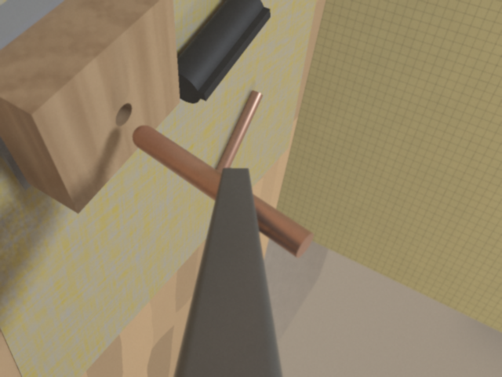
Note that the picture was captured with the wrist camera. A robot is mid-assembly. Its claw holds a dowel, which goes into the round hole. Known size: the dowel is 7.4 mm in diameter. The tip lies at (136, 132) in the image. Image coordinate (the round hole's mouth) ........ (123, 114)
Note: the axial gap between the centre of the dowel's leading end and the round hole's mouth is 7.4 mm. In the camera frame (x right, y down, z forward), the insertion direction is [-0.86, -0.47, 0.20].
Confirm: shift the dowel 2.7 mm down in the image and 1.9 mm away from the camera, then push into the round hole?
No. That move goes the wrong way. Swing the dowel's tail end 4.0° up in the image and 11.8° away from the camera, pivoting on its tip. Shift the dowel 2.7 mm up in the image and 1.9 mm away from the camera. Then guide it straight in.
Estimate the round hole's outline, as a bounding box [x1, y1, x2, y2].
[115, 103, 131, 126]
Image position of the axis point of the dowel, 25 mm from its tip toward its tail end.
(196, 172)
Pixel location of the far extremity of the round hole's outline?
(129, 117)
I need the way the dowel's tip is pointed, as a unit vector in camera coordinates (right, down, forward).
[-0.77, -0.50, 0.40]
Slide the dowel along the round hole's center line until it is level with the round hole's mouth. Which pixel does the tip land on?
(116, 121)
